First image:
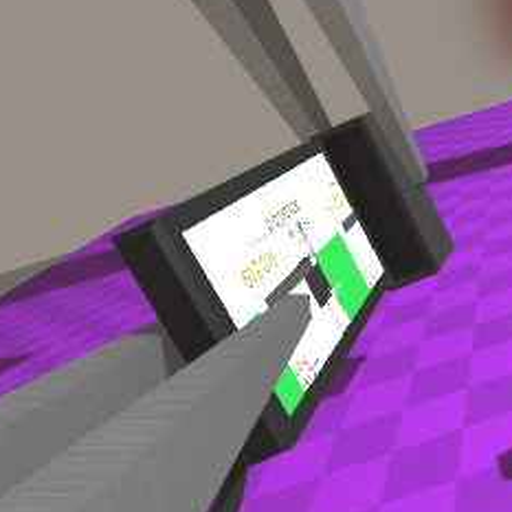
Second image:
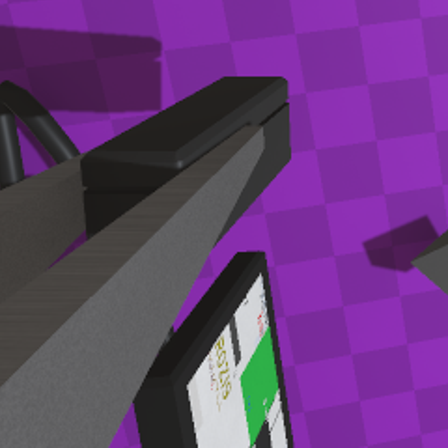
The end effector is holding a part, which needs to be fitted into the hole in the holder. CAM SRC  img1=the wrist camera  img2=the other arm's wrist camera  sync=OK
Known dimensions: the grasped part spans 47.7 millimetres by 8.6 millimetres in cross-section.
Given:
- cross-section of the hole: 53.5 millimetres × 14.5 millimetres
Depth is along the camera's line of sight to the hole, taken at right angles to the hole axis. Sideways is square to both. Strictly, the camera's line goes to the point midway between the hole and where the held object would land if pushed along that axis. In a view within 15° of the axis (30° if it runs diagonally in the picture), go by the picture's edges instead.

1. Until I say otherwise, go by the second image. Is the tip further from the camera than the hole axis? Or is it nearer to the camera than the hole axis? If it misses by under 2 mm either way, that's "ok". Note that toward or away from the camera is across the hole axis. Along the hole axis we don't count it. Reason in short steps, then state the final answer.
The second image: tip at (208, 304), hole at (210, 205)
The first image: tip at (344, 213), hole at (375, 206)
Let g be the gap along the axis, d the offset away from the second image's camera, and s the offset to the right in the second image
s ≈ -1.7 mm
In the second image it looks 22.8 mm out along the axis: 0.91 g - 0.41 d = 22.8
In the first image it looks 7.8 mm out along the axis: 0.42 g + 0.64 d - 0.64 s = 7.8
Solving: g = 23.0 mm, d = -4.6 mm
=> nearer
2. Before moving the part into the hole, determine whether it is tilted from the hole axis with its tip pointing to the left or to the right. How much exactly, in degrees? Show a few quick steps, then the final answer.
Tip at (208, 304)
30 mm back along its center line: (226, 414)
If it were straight, that would be at (215, 416)
The difference has a component of 12.2 px to the right
At about 4.72 px/mm, that's 12.2 / 4.72 = 2.6 mm
Its rear end leans asin(2.6 / 30) = 5° that way, so its tip points to the left
=> left, 5°
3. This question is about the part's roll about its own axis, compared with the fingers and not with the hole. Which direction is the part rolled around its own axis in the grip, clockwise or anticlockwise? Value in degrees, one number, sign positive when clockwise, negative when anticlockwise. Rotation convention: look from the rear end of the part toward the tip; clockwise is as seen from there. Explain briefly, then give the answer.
Across its tip, its midline runs from (196, 305) to (221, 303)
Square in the fingers, that would run from (194, 308) to (222, 300)
So it's rolled about 23° anticlockwise
=> -23
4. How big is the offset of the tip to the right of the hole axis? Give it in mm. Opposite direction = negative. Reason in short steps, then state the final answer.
Tip at (208, 304), hole at (210, 205)
Gap along the axis ≈ 23.0 mm
Pushed straight in, it lands at (203, 214)
Its miss has a component of 8.0 px to the left
Scale that way ≈ 4.73 px/mm
Offset = 8.0 / 4.73 = 1.7 mm
=> -1.7
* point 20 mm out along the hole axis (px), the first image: (353, 225)
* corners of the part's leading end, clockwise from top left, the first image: (299, 150), (318, 141), (388, 275), (369, 283)
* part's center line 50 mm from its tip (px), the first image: (281, 274)
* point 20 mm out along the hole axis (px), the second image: (215, 280)
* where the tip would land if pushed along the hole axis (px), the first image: (370, 193)
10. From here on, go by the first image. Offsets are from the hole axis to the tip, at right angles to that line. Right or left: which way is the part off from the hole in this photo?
It's off to the left.
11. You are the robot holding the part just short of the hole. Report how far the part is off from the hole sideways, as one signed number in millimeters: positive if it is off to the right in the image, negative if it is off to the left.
-1.3 mm
